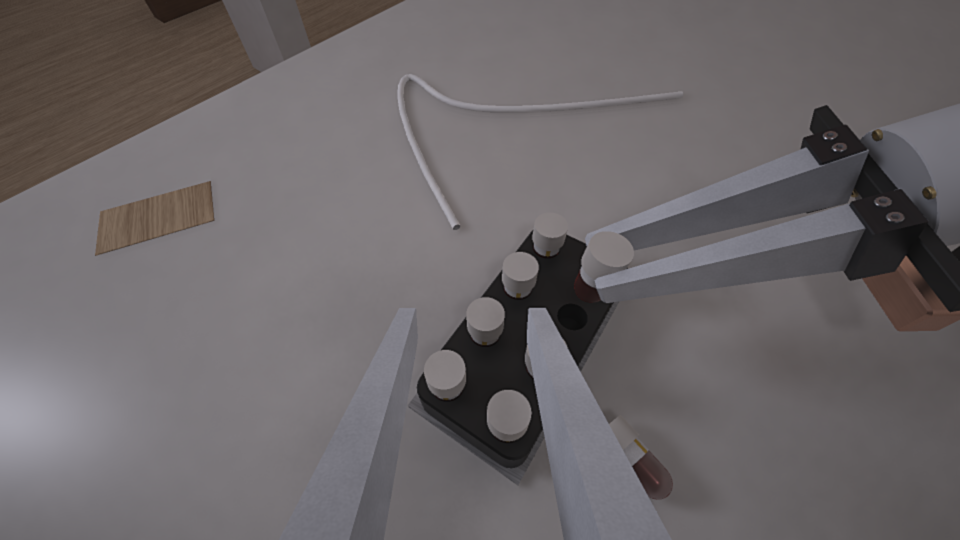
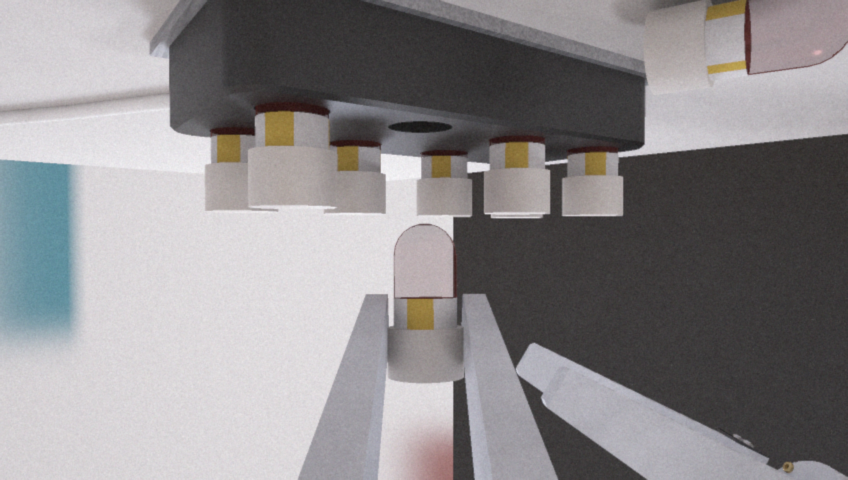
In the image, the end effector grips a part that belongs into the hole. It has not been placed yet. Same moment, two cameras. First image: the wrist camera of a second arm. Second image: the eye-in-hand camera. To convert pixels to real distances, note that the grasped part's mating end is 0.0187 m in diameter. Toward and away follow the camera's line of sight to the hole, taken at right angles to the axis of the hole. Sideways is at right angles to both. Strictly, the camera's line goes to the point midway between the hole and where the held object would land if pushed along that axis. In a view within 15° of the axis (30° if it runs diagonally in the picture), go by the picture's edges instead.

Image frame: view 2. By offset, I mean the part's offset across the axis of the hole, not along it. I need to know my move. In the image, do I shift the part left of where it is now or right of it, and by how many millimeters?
Left of it, 1.3 mm
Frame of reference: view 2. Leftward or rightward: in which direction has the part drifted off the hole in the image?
Rightward
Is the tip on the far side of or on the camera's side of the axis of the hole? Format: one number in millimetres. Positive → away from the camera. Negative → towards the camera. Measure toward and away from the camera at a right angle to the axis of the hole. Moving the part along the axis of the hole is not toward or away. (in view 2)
-2.8
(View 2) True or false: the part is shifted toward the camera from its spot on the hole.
True
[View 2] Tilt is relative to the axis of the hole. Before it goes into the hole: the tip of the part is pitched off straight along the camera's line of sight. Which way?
Away from the lens
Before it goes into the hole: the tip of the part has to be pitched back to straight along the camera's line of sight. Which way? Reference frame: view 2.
Toward the lens
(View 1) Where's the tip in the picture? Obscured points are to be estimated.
(586, 294)
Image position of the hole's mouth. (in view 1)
(572, 316)
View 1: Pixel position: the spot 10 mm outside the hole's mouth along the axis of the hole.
(575, 309)
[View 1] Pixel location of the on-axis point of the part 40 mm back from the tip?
(608, 254)
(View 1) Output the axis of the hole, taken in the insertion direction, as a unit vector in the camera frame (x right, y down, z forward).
[0.03, 0.57, 0.82]
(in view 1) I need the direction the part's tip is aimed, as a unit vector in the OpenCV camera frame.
[-0.05, 0.56, 0.83]
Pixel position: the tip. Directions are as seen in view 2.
(424, 223)
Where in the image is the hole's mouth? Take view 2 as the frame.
(420, 127)
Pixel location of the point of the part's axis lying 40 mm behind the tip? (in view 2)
(425, 359)
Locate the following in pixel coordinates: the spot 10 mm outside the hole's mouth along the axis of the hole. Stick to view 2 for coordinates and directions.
(420, 160)
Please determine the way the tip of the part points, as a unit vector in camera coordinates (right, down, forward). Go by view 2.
[-0.01, -1.00, 0.06]
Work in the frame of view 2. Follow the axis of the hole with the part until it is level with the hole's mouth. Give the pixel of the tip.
(424, 125)
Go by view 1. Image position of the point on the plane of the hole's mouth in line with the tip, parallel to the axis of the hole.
(577, 318)
